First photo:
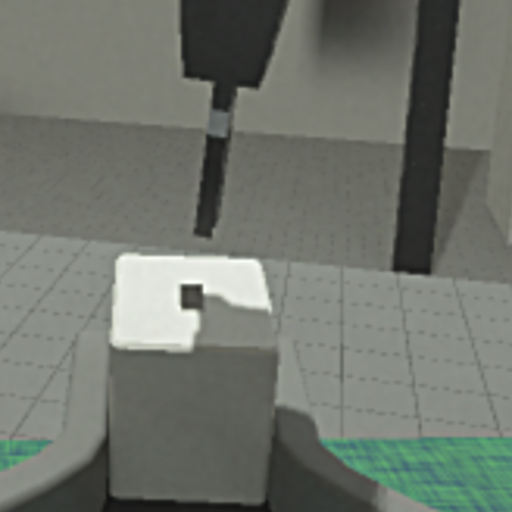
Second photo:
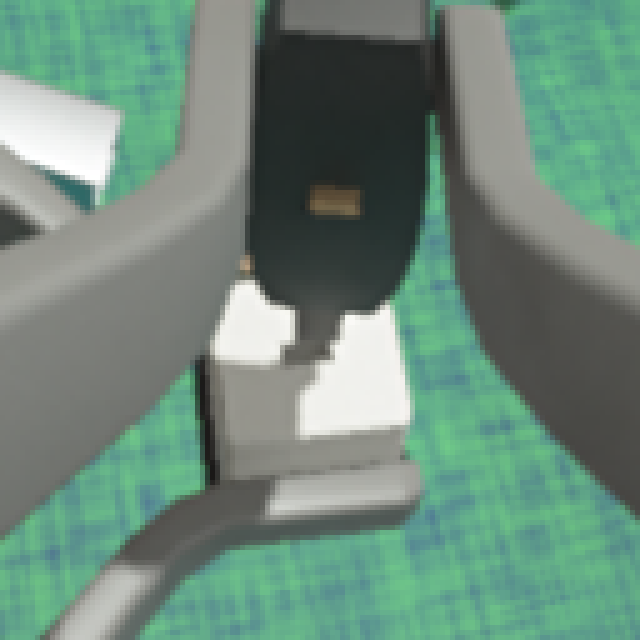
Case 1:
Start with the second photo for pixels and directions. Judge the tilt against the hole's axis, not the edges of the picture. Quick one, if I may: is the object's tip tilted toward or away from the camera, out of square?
Away
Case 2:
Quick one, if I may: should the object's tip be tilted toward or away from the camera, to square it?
Toward
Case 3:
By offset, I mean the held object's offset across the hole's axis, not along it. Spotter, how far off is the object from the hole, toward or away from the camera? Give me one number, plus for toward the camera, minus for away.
+1 mm
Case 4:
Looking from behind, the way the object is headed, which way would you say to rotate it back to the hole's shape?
Counterclockwise.
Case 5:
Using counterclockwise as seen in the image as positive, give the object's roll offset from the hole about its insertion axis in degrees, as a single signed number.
-12.6
